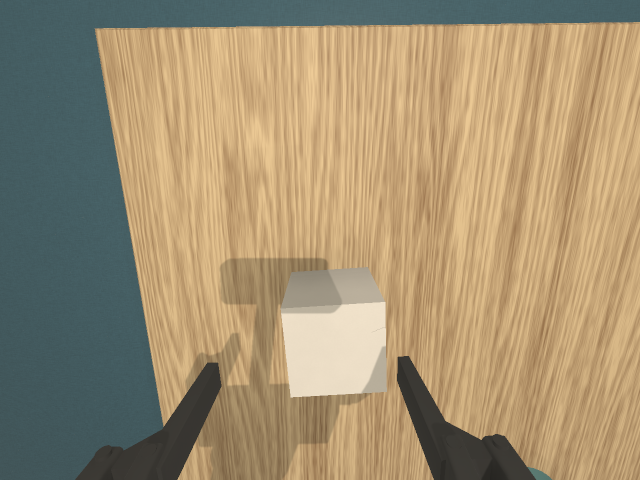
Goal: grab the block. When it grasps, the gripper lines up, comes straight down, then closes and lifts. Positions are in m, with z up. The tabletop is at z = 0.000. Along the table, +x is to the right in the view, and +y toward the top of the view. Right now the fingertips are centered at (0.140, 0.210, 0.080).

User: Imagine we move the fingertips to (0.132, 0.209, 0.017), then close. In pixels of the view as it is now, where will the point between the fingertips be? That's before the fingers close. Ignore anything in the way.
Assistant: (301, 312)

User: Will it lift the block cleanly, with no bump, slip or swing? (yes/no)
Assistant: no

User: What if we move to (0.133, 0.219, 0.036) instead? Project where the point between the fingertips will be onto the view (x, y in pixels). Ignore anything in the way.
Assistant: (300, 312)

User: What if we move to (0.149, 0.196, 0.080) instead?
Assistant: (325, 394)

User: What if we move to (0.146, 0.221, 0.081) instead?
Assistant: (321, 354)

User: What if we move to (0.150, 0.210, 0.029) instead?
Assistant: (326, 319)

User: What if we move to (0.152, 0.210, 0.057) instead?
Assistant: (331, 344)

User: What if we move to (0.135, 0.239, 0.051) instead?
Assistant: (301, 294)

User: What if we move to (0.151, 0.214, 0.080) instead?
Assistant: (331, 364)
